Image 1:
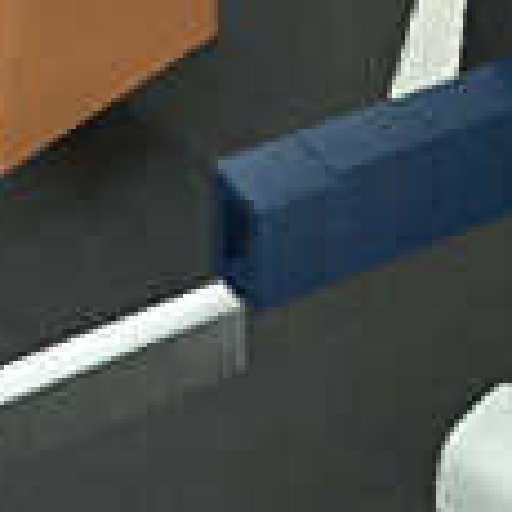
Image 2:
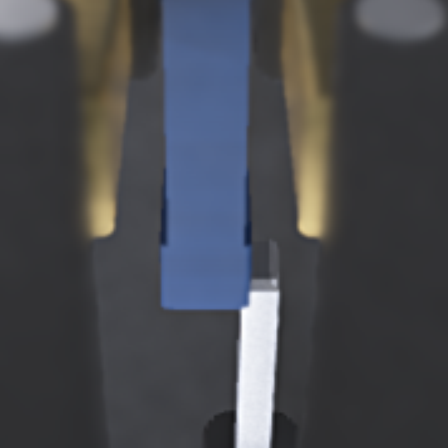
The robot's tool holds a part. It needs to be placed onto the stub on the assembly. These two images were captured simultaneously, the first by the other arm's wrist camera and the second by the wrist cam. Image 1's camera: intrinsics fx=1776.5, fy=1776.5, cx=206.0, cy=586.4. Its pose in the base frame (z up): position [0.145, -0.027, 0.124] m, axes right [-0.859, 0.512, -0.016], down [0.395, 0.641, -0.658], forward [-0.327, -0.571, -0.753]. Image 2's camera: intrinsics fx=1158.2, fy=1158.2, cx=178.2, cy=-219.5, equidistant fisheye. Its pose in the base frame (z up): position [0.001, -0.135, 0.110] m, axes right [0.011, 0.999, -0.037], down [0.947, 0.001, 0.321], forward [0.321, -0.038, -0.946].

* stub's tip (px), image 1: x=238, y=323
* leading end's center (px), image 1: x=233, y=240
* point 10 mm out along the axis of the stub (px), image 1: x=332, y=285
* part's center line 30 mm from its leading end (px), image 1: x=504, y=139
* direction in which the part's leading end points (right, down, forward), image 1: [-0.86, 0.39, -0.34]
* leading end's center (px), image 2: x=205, y=269
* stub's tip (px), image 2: x=260, y=259
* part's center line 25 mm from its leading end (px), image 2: x=206, y=52
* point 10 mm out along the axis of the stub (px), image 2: x=262, y=184
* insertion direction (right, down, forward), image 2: [0.01, 0.95, 0.32]
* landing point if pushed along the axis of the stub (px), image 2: x=205, y=289
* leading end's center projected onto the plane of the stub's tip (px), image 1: x=206, y=250

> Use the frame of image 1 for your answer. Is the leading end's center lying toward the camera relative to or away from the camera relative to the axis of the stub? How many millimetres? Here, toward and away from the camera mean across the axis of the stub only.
away, 0.8 mm

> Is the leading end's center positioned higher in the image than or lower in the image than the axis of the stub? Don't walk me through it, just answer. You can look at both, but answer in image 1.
higher

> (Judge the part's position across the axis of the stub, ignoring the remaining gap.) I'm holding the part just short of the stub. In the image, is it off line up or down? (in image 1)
up

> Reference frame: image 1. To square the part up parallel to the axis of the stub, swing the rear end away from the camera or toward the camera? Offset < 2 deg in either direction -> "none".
none
